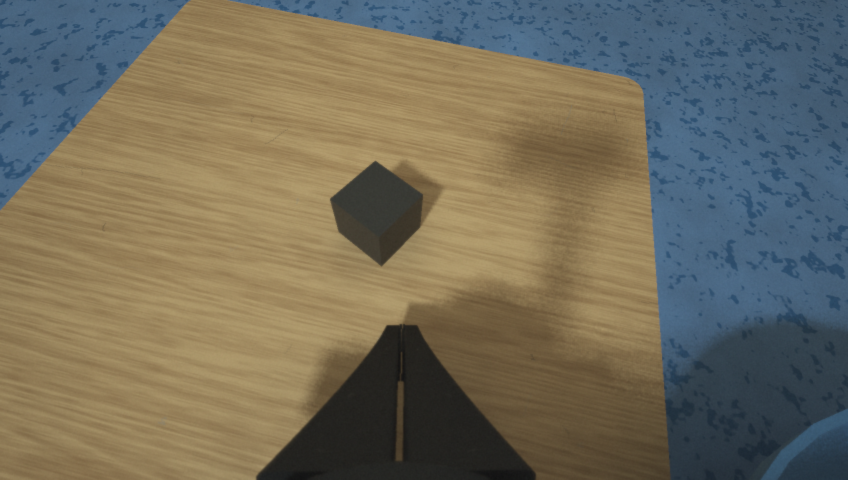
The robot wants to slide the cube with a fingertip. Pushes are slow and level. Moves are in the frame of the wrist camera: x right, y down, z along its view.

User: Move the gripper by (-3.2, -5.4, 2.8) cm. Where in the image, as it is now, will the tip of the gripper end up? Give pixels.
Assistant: (339, 214)

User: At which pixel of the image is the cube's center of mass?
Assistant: (378, 214)

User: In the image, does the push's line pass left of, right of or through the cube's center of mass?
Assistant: Left of it

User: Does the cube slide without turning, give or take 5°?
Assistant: No

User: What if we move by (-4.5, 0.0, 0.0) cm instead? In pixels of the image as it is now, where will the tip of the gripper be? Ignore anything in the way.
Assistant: (294, 338)

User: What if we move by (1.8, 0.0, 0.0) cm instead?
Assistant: (444, 338)

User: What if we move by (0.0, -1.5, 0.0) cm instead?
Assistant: (401, 302)

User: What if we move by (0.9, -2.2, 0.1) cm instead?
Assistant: (423, 285)

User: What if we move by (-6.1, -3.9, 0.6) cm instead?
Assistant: (262, 245)
